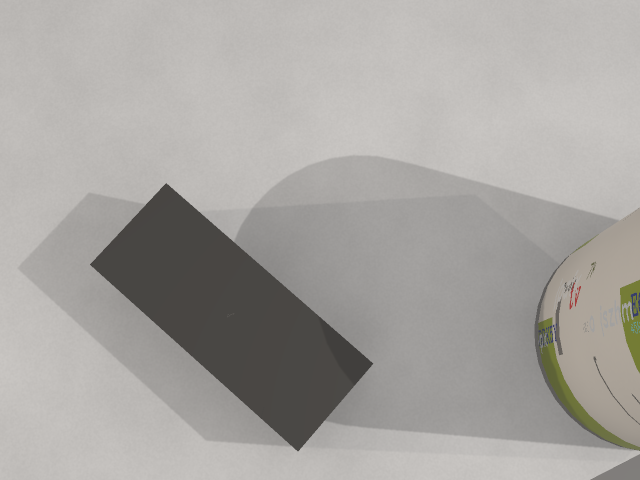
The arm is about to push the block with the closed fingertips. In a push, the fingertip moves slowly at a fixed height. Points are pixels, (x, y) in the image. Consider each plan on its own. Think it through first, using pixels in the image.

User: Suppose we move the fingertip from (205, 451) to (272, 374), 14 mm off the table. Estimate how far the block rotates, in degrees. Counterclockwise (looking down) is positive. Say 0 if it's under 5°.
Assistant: Center of mass: (236, 320)
Looking along the push, its line passes 17 mm right of the center of mass.
Pushing on the right turns it counterclockwise.
Answer: 19

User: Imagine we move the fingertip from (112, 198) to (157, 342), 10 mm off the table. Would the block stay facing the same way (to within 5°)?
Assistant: Center of mass: (236, 320)
Looking along the push, its line passes 24 mm right of the center of mass.
Pushing on the right turns it counterclockwise.
Answer: No.

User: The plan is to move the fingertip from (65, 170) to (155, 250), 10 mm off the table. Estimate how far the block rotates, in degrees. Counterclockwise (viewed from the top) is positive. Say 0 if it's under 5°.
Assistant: Center of mass: (236, 320)
The line of the push goes through the center of mass.
That leaves almost no lever to turn it.
Answer: 0

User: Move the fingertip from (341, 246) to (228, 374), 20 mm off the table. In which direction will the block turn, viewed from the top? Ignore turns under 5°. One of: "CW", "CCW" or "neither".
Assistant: Center of mass: (236, 320)
Looking along the push, its line passes 9 mm left of the center of mass.
Pushing on the left turns it clockwise.
Answer: CW

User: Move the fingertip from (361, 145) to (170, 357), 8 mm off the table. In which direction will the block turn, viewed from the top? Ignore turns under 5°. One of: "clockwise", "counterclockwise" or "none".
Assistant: Center of mass: (236, 320)
Looking along the push, its line passes 8 mm right of the center of mass.
Pushing on the right turns it counterclockwise.
Answer: counterclockwise

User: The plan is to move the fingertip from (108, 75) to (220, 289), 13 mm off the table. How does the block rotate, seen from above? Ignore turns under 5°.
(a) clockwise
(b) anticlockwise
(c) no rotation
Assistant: Center of mass: (236, 320)
The line of the push goes through the center of mass.
That leaves almost no lever to turn it.
Answer: c
